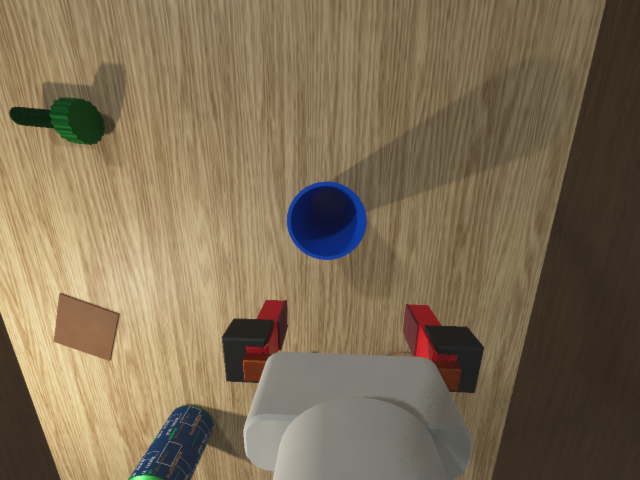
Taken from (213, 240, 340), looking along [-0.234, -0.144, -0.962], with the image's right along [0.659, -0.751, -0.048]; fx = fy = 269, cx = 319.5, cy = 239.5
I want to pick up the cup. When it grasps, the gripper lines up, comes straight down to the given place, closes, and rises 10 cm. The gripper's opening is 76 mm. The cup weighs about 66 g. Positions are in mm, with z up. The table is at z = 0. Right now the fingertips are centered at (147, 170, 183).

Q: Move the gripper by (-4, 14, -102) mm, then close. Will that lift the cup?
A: No

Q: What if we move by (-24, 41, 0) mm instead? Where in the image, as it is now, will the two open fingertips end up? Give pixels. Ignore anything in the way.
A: (217, 300) and (332, 304)

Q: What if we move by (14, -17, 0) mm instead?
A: (321, 316) and (438, 320)
